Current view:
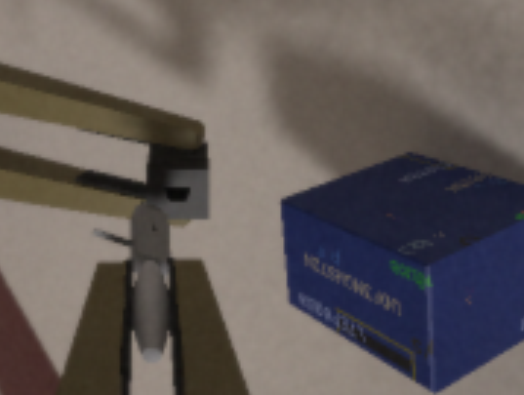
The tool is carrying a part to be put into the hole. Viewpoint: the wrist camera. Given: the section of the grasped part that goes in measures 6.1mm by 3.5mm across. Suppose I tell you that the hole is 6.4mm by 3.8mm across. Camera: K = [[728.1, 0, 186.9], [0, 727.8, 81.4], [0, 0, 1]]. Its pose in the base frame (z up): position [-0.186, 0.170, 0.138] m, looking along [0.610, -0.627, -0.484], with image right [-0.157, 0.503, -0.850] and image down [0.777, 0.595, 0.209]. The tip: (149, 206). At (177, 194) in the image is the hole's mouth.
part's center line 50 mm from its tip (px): (150, 310)
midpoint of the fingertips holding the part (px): (150, 275)
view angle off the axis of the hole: 22 deg
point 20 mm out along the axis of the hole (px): (176, 226)
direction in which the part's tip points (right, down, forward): [-0.06, -0.24, 0.97]
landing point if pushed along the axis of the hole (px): (150, 201)
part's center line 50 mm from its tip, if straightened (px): (135, 309)
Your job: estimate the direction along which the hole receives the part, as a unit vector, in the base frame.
[0.41, -0.75, -0.52]
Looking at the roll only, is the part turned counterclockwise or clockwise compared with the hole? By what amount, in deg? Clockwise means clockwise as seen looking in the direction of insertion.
Can't tell exactly from this view: somewhere between 46 deg clockwise and 14 deg clockwise. I'd look again from closer, or from another side.
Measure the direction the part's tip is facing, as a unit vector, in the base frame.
[0.42, -0.78, -0.47]
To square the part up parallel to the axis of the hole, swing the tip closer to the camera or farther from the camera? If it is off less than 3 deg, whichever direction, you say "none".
none
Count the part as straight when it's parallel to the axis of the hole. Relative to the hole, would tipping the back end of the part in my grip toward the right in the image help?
No
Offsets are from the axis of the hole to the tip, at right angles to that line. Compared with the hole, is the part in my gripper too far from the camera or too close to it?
It's too far from the camera.
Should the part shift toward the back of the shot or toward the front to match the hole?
Toward the front
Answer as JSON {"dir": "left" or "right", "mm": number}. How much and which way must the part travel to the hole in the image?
{"dir": "right", "mm": 7}
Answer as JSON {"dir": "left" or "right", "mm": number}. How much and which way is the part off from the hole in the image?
{"dir": "left", "mm": 7}
